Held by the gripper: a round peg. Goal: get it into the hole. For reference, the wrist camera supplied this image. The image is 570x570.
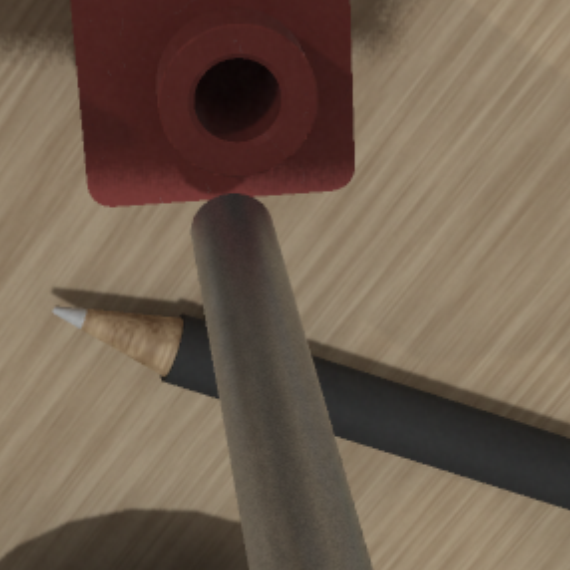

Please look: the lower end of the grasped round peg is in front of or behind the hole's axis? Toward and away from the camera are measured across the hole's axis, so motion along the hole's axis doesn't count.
behind
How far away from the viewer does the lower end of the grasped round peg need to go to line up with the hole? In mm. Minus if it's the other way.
-16.8
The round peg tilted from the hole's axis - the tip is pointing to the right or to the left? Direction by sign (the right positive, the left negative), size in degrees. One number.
-1
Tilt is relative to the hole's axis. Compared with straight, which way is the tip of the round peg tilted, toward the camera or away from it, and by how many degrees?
Toward the camera, 9°
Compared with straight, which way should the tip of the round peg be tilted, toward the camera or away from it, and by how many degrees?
Away from the camera, 9°
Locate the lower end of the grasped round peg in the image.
[231, 229]
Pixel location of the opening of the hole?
[238, 102]
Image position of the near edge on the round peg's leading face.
[223, 194]
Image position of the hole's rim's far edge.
[247, 142]
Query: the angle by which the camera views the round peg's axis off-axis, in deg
31°
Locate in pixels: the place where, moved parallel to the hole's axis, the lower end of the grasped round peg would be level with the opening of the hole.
[227, 206]
